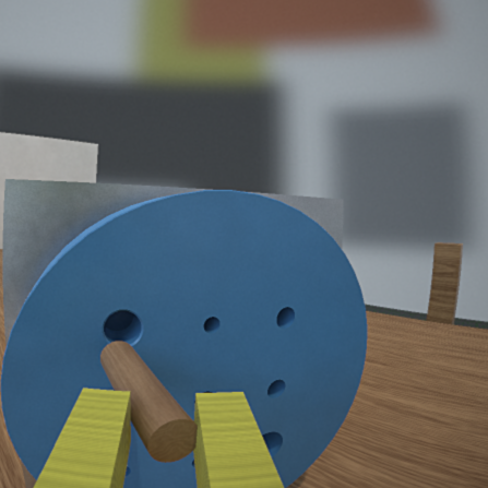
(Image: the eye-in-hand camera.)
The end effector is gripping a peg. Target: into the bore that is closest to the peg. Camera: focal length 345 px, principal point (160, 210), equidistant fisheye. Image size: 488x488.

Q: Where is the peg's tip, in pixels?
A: (117, 357)
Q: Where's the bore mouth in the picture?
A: (122, 329)
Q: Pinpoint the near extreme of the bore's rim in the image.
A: (117, 312)
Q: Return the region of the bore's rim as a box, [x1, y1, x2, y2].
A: [104, 311, 141, 346]
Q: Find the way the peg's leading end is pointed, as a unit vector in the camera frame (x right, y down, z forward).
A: [-0.35, 0.01, 0.94]
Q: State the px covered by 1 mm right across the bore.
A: 2.8
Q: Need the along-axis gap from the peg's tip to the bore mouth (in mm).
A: 7.5
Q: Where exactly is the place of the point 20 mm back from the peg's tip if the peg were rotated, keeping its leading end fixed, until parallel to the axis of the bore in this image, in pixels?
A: (126, 384)
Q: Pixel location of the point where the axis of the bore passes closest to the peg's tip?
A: (126, 336)
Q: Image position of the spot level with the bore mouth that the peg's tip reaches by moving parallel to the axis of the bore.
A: (115, 349)
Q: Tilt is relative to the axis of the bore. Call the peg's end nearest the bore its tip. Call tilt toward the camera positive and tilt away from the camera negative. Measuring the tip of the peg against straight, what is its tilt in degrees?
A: +2°
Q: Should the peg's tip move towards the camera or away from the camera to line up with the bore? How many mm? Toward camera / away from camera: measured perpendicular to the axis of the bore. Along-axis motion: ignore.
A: 6.5 mm towards
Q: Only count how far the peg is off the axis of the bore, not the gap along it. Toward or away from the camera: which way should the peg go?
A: Toward the camera
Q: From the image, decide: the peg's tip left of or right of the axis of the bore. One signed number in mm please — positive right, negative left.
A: -5.0
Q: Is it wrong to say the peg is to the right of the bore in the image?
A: Yes
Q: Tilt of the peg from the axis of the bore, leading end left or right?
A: left
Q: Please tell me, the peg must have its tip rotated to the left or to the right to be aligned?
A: To the right.
